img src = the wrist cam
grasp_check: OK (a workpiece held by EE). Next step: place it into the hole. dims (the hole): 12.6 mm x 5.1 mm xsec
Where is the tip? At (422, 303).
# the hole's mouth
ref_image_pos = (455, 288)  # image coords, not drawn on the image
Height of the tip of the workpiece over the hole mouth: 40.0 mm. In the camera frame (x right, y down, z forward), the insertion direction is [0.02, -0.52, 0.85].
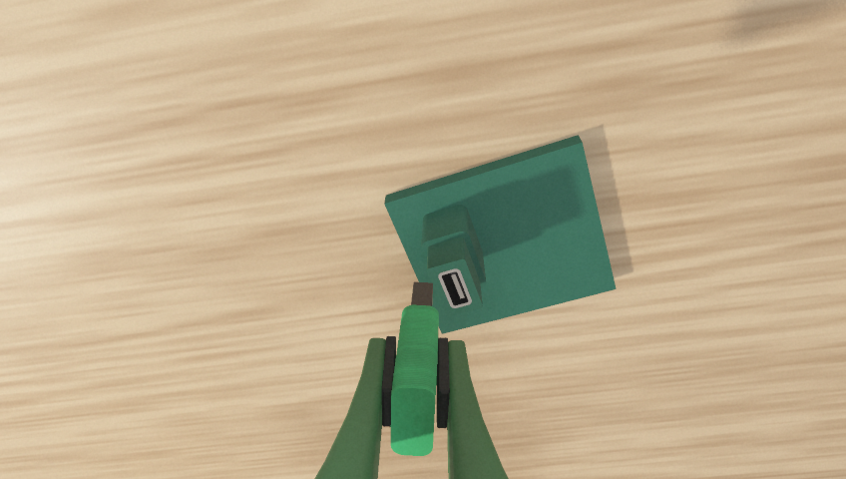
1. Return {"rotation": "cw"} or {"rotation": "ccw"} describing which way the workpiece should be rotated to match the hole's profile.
{"rotation": "ccw"}
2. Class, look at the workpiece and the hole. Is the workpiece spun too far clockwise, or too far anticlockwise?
clockwise
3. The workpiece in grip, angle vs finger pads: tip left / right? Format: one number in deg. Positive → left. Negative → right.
-2.2
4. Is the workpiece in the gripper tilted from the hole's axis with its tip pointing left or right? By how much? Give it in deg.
1.4 degrees right
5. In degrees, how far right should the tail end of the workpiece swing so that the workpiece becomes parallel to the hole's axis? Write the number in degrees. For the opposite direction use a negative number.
+1.4
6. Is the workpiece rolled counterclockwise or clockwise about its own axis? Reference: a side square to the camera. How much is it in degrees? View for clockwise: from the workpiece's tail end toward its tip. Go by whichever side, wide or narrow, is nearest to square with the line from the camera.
2.3 degrees counterclockwise
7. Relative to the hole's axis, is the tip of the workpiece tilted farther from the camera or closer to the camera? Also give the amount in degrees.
3.1 degrees farther
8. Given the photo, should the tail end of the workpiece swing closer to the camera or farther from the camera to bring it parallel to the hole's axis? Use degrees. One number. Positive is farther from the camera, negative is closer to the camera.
+3.1
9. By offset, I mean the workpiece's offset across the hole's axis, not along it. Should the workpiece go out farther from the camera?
Yes
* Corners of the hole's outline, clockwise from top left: (441, 275), (456, 271), (468, 301), (453, 306)
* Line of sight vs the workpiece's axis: 34.9 degrees
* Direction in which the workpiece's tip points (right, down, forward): [0.05, -0.48, 0.88]
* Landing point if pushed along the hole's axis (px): (425, 218)
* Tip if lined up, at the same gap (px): (459, 382)
